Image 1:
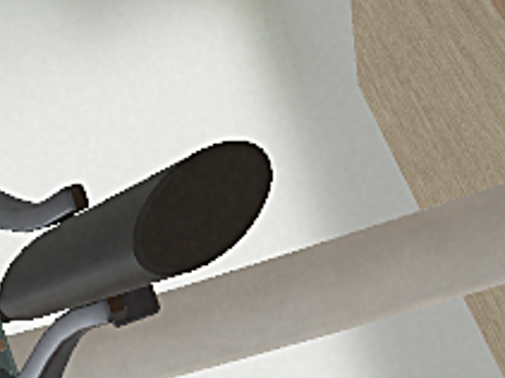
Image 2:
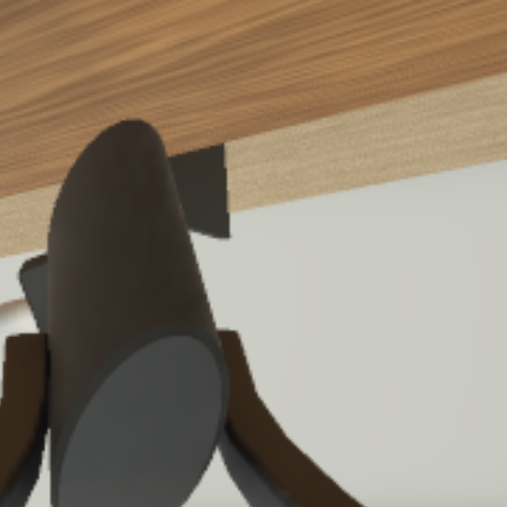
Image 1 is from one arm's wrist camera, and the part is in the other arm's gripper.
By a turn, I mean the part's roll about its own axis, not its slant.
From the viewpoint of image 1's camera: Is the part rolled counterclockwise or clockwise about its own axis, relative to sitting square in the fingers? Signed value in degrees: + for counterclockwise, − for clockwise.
+18
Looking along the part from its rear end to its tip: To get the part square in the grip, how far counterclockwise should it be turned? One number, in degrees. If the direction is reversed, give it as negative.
+18
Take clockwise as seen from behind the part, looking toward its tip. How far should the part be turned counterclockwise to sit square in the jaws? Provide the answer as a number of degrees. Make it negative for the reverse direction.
+18
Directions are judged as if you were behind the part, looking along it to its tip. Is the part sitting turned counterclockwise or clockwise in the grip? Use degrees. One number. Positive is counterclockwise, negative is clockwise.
-18
